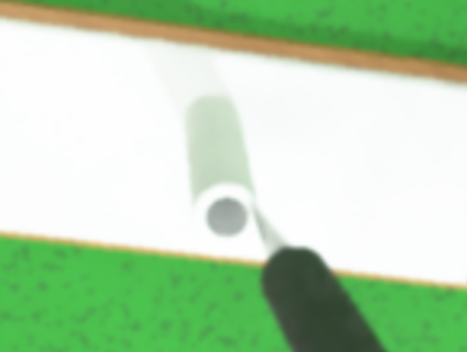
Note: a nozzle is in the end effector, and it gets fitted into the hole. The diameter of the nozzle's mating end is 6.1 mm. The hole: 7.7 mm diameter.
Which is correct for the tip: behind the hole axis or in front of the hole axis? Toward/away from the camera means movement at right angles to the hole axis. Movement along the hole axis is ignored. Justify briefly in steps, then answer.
Tip at [252, 205], hole at [226, 217]
Gap along the axis ≈ 0.2 mm
Pushed straight in, it lands at [252, 205]
Its miss has a component of 8.0 px toward the viewer
Scale that way ≈ 5.63 px/mm
Offset = 8.0 / 5.63 = 1.4 mm
Answer: in front
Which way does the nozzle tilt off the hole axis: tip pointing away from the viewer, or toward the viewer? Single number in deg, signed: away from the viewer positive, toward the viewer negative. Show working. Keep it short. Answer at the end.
Tip at [252, 205]
50 mm back along its center line: [298, 284]
If it were straight, that would be at [278, 332]
The difference has a component of 42.5 px toward the viewer
At about 6.52 px/mm, that's 42.5 / 6.52 = 6.5 mm
Its back end leans asin(6.5 / 50) = 7° that way, so its tip points away from the viewer
Answer: 7
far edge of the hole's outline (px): [230, 238]
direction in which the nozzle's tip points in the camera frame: [-0.20, -0.37, 0.91]
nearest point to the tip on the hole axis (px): [226, 218]
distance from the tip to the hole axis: 4.9 mm
